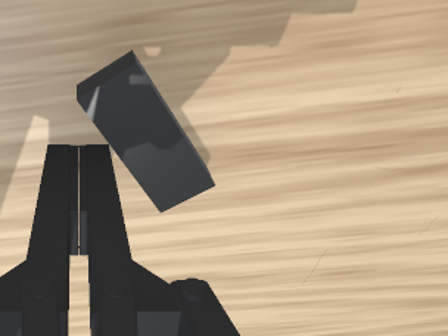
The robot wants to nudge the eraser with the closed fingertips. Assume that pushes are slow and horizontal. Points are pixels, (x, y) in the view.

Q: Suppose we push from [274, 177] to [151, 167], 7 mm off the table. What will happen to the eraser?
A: It slides, and turns clockwise by about 40° (seen from above).
